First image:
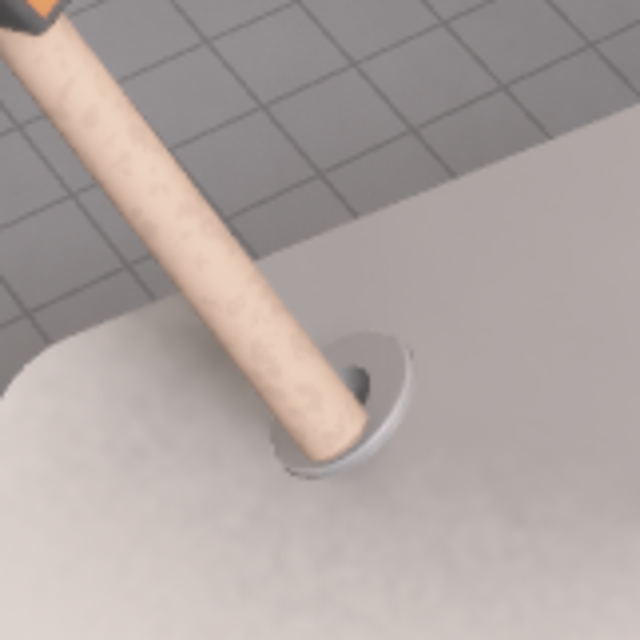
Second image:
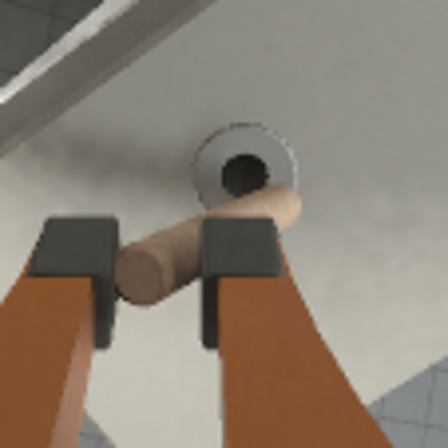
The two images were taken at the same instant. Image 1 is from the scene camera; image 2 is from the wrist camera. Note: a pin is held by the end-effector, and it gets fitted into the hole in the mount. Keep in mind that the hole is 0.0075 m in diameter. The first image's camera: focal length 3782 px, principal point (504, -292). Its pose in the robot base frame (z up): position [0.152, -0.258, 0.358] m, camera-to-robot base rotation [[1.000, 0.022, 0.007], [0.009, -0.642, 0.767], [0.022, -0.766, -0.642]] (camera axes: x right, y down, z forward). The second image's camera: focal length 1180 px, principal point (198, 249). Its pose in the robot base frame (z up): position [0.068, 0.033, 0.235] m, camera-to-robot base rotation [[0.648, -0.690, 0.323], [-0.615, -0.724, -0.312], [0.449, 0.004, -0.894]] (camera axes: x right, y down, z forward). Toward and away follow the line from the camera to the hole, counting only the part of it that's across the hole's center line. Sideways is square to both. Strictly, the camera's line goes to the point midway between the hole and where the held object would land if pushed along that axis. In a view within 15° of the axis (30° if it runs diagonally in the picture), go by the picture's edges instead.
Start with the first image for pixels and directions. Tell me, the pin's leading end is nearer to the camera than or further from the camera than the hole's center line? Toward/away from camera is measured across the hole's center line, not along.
nearer
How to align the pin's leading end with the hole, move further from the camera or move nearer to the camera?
further
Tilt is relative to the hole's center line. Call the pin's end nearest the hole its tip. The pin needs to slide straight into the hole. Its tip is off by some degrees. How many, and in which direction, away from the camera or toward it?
20 degrees, toward the camera.
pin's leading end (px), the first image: (342, 442)
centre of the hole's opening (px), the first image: (338, 399)
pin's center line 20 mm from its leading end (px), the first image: (217, 279)
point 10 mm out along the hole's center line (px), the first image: (279, 339)
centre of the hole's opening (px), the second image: (244, 176)
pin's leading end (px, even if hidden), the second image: (280, 205)
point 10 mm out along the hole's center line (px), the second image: (247, 197)
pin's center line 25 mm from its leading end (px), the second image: (239, 225)
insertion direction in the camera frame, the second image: [0.00, -0.37, 0.93]
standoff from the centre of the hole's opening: 0.11 cm
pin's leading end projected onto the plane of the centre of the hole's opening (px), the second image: (279, 203)
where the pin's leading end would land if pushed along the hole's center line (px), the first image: (348, 449)
